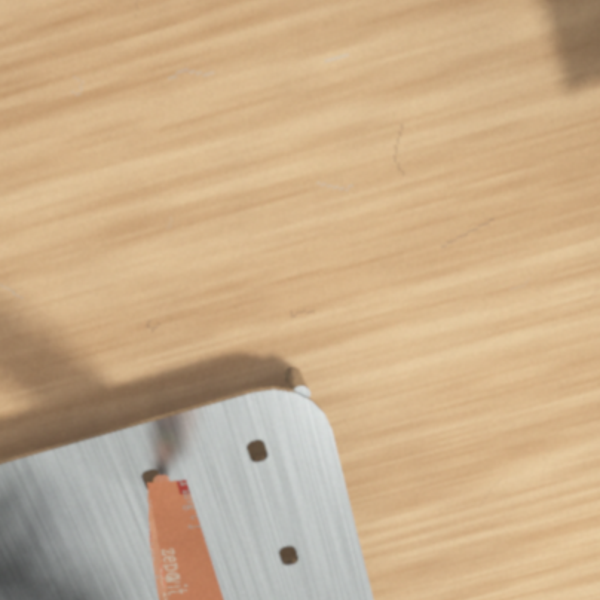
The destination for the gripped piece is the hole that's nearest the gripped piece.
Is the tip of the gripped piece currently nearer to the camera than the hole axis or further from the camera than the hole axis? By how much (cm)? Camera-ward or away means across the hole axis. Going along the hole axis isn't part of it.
nearer, 0.10 cm

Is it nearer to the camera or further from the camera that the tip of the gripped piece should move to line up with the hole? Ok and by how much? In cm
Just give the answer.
further, 0.10 cm

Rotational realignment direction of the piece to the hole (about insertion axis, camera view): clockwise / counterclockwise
counterclockwise

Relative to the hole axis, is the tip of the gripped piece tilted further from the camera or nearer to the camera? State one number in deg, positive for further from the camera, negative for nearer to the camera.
7.5

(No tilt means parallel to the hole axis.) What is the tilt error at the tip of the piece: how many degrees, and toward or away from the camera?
7.5° away from the camera

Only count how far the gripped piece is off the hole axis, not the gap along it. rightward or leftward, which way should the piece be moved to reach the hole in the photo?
leftward

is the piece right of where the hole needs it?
yes

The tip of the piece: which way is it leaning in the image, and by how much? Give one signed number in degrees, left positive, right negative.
5.8°

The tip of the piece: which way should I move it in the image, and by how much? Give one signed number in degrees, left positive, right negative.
-5.8°
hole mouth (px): (152, 480)
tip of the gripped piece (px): (161, 484)
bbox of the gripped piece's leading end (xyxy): [153, 474, 169, 495]
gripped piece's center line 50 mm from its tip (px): (186, 594)
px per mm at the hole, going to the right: 3.7
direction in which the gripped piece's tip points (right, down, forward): [-0.17, -0.27, 0.95]
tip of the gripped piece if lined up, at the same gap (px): (152, 488)
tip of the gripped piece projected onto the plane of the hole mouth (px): (161, 477)
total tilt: 9.5°
